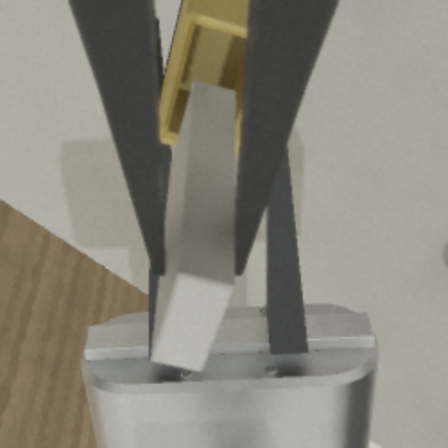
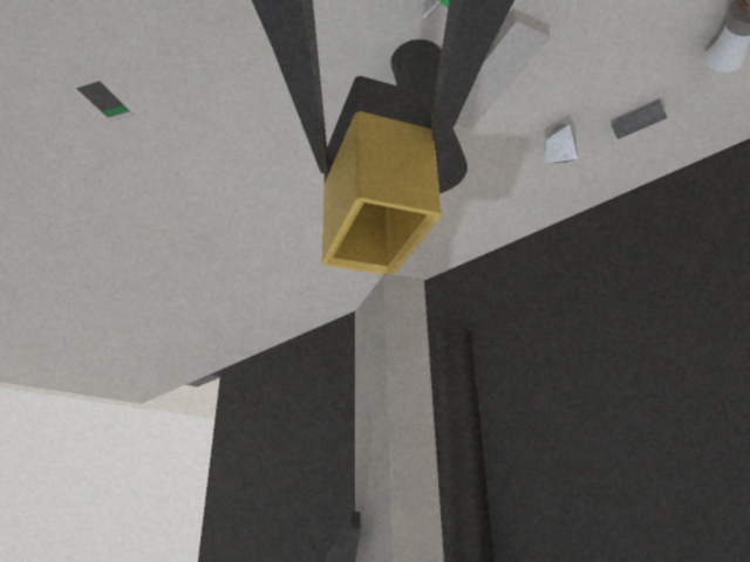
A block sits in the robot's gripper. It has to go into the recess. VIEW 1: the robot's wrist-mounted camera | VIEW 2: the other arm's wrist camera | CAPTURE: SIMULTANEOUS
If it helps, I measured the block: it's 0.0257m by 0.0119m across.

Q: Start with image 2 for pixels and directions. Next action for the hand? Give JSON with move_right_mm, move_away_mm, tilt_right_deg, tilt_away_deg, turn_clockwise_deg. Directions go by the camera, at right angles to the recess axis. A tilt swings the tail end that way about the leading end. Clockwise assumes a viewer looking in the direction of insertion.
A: {"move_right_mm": -2.5, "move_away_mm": 0.7, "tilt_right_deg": 0, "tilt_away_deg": 0, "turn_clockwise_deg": 0}
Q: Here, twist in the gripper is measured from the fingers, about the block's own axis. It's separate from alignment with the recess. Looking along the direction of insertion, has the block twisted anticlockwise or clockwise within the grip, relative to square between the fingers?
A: clockwise
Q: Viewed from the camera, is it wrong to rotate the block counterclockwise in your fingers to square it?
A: No
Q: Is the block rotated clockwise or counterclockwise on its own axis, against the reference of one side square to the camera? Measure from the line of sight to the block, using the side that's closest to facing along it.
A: Clockwise
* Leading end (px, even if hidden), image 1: [202, 127]
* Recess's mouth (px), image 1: [212, 91]
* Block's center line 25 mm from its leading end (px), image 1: [199, 175]
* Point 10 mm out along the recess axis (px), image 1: [211, 108]
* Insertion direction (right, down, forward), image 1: [0.05, -0.75, 0.66]
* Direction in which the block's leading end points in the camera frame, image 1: [0.05, -0.75, 0.65]
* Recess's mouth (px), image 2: [377, 241]
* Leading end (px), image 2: [387, 295]
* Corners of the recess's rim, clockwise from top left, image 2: [364, 205], [428, 218], [387, 270], [332, 262]
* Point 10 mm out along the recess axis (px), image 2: [378, 269]
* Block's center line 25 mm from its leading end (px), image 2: [390, 376]
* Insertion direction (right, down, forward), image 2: [-0.02, -0.89, 0.46]
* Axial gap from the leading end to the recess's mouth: 19.2 mm
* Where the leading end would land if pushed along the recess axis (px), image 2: [385, 240]
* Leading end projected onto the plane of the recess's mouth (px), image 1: [204, 94]
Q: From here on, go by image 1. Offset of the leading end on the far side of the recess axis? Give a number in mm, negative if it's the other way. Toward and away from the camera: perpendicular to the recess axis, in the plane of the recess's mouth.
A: 1.1
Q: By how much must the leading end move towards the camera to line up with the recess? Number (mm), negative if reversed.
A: 1.1
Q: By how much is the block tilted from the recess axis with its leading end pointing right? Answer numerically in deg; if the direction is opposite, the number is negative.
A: -0.2
